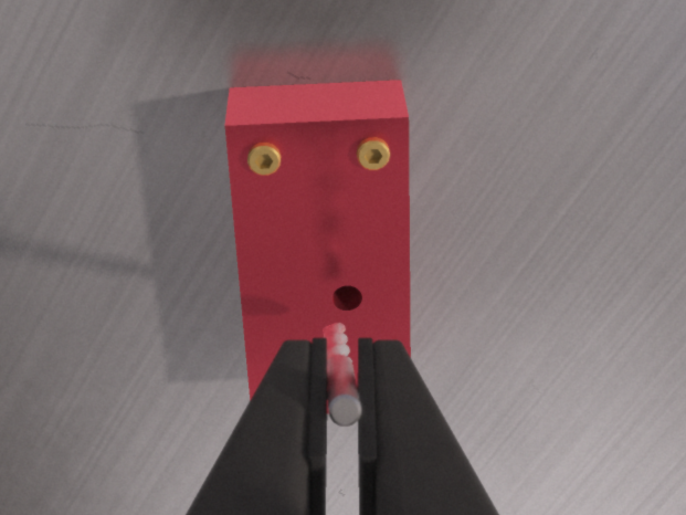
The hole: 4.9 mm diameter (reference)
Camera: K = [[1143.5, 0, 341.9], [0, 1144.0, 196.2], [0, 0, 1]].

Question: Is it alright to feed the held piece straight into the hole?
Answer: No. Tilt the held piece's back end 25 degrees away from the camera, pivoting on its leading end. Move the held piece 2.4 mm right. Then guide it straight in.
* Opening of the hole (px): (347, 298)
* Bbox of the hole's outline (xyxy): [332, 285, 362, 310]
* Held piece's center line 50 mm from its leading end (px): (344, 403)
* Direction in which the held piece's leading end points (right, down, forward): [-0.03, -0.05, 1.00]
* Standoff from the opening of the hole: 8.0 mm
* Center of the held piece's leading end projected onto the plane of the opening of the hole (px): (332, 301)
